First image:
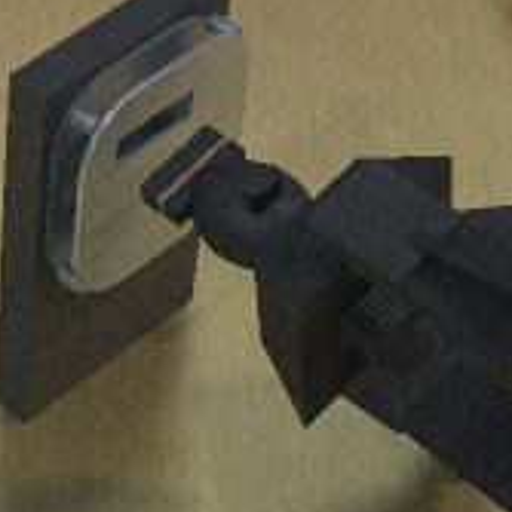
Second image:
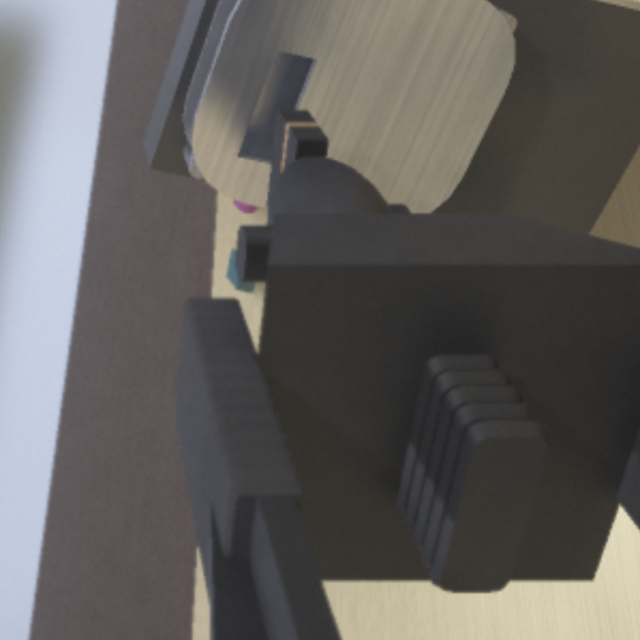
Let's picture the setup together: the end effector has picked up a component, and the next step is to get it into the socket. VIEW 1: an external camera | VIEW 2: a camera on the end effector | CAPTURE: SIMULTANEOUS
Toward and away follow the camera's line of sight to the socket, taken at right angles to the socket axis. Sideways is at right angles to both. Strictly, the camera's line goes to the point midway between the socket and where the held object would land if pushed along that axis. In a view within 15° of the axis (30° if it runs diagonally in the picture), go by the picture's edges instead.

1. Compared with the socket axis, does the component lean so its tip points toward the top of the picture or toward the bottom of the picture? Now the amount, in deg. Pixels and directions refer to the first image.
0 degrees
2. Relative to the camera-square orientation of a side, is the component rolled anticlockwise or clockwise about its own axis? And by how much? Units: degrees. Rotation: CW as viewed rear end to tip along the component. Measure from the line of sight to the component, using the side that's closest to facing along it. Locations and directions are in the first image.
28 degrees clockwise
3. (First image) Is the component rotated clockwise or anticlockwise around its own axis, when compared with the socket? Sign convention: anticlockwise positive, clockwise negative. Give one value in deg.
14
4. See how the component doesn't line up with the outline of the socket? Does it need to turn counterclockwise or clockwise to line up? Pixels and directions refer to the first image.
clockwise
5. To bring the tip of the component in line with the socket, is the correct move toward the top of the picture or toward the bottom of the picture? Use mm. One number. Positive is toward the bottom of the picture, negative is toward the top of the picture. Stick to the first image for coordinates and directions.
-4.2
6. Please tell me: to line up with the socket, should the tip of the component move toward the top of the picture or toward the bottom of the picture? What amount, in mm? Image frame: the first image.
4.2 mm up
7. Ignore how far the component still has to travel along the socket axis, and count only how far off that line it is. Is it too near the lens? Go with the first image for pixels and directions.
Yes
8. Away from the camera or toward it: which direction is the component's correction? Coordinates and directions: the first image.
Away from the camera.
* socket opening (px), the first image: x=154, y=129
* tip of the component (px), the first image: x=173, y=162
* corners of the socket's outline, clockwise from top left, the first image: x=118, y=140, x=193, y=89, x=190, y=117, x=115, y=169
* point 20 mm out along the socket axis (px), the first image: x=217, y=169
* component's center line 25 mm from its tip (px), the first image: x=253, y=214
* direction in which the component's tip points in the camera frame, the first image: [-0.69, -0.51, 0.51]
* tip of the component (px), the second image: x=285, y=157
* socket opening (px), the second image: x=276, y=109
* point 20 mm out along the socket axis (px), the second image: x=308, y=160
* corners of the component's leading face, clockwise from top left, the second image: x=277, y=109, x=304, y=109, x=292, y=203, x=266, y=203
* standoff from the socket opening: 10.9 mm
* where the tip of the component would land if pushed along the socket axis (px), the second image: x=269, y=130
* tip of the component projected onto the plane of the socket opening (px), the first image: x=139, y=140
